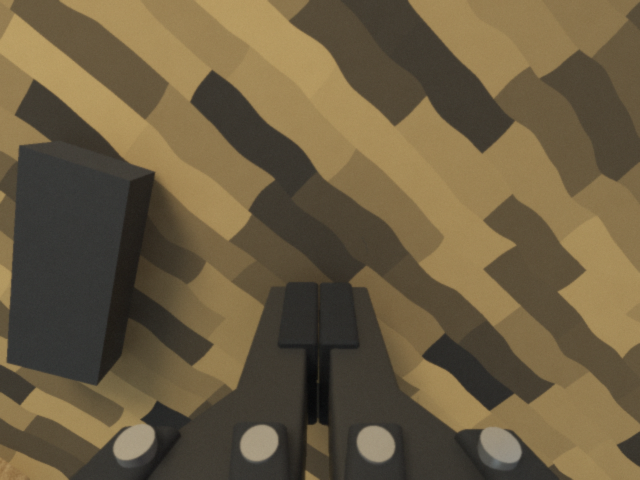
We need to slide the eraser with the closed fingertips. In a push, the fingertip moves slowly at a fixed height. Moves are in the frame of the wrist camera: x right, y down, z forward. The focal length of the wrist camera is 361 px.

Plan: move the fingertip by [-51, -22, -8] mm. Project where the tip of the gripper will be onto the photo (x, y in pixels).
[73, 224]

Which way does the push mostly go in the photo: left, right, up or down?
left

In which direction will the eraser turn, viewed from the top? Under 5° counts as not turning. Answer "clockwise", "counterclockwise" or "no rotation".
counterclockwise

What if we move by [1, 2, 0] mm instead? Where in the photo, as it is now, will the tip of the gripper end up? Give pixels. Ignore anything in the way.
[325, 330]

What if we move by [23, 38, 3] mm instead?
[413, 476]

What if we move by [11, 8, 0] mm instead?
[365, 356]
